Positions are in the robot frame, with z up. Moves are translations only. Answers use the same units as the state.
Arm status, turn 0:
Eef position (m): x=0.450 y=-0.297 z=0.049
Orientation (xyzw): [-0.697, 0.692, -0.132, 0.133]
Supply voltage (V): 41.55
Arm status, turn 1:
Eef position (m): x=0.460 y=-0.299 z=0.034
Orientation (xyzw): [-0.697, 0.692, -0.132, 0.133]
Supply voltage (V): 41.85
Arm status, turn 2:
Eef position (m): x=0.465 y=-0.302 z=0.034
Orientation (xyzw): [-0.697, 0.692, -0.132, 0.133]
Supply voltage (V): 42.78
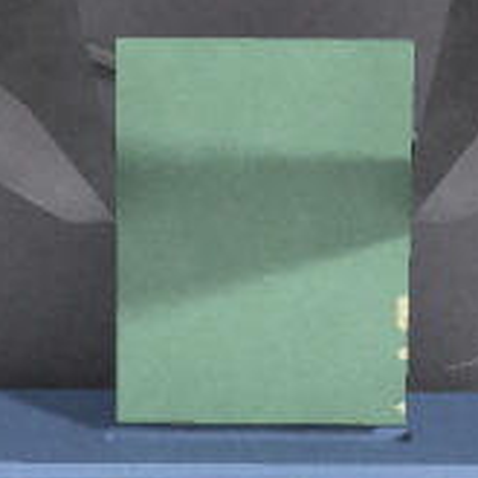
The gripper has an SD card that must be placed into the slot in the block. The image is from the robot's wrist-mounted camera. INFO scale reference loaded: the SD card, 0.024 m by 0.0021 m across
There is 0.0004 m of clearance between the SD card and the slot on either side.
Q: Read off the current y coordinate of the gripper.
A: -0.302
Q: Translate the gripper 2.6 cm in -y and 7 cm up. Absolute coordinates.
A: x=0.465 y=-0.328 z=0.104
